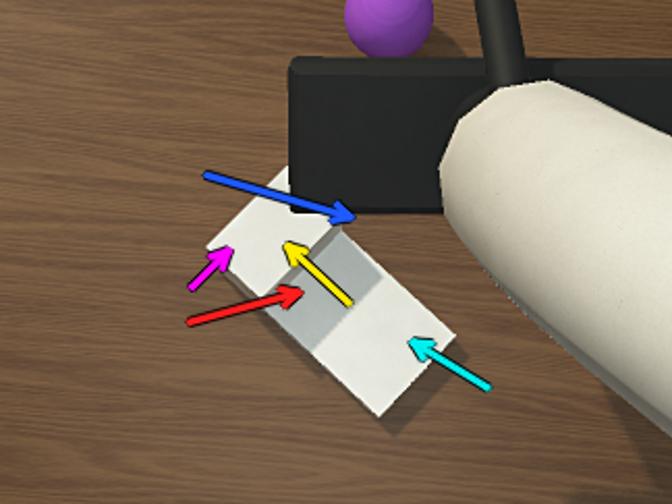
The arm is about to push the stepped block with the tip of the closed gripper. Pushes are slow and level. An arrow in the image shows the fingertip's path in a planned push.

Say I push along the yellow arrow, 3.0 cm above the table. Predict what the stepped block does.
It slides along with almost no turn.
